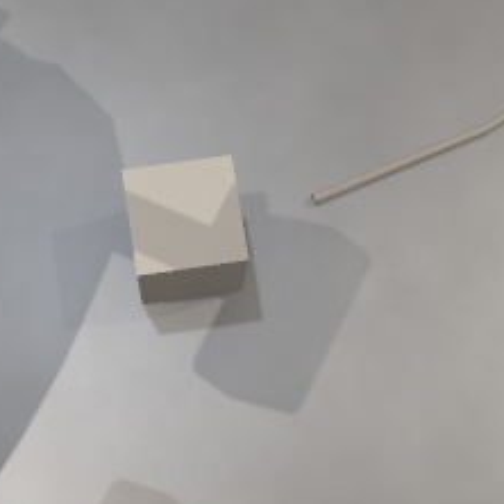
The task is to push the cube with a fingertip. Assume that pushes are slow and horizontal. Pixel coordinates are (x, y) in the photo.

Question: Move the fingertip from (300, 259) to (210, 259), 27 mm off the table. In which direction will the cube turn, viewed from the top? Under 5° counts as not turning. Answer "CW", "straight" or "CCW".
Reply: CW
